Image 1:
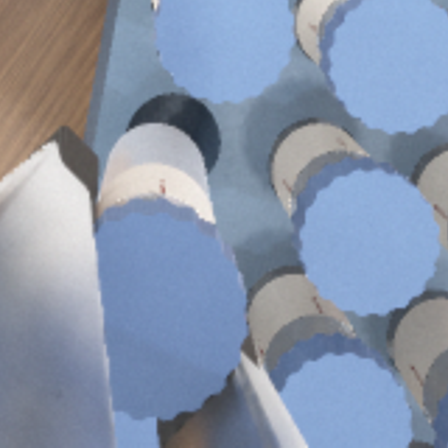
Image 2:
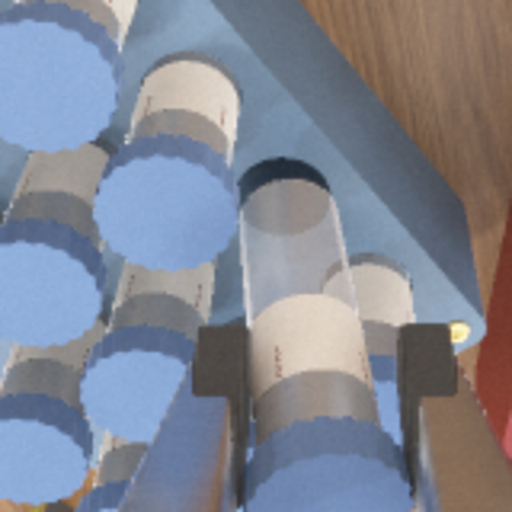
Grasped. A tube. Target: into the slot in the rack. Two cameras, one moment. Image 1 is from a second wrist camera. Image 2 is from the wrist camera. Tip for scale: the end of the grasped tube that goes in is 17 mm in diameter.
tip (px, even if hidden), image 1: (155, 173)
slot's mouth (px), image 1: (172, 142)
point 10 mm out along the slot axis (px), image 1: (178, 159)
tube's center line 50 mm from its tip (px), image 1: (151, 279)
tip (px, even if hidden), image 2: (288, 216)
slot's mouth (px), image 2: (283, 197)
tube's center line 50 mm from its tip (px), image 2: (320, 444)
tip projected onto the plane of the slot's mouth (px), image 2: (290, 178)
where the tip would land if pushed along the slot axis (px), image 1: (151, 153)
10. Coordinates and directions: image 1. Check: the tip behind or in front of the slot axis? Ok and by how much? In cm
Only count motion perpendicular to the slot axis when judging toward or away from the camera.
behind, 0.08 cm
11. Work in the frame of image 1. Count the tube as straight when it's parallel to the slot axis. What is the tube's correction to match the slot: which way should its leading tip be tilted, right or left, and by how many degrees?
Left, 3 degrees
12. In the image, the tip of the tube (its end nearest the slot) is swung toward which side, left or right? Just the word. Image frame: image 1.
right
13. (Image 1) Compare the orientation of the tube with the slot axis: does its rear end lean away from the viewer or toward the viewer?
toward
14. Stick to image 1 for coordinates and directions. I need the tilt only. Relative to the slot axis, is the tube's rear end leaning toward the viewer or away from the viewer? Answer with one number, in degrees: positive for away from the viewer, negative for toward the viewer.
-6
